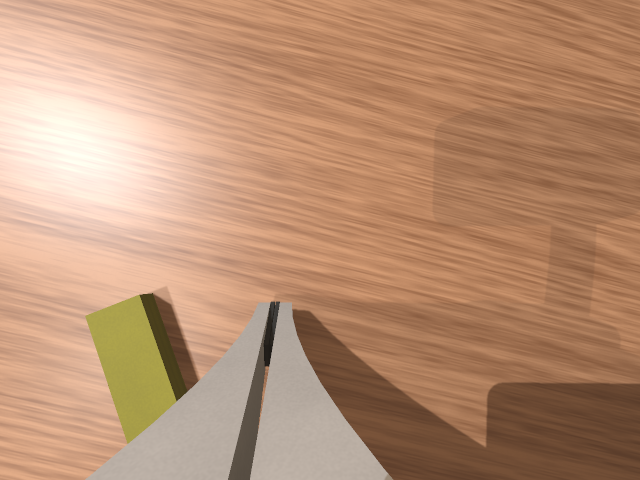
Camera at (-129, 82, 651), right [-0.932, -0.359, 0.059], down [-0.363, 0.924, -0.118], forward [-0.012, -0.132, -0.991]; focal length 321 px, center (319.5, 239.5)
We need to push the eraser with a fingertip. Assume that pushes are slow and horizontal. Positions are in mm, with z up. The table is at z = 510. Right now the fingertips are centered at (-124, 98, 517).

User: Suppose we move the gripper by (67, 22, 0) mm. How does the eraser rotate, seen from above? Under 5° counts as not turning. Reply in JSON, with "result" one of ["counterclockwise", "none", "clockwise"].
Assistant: {"result": "counterclockwise"}

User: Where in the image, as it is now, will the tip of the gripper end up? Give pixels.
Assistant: (96, 304)

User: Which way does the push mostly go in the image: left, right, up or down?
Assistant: left

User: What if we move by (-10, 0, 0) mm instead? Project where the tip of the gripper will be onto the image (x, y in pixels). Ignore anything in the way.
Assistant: (297, 320)

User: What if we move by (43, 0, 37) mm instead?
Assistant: (128, 271)

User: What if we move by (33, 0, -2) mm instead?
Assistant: (201, 282)

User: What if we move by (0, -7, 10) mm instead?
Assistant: (280, 296)
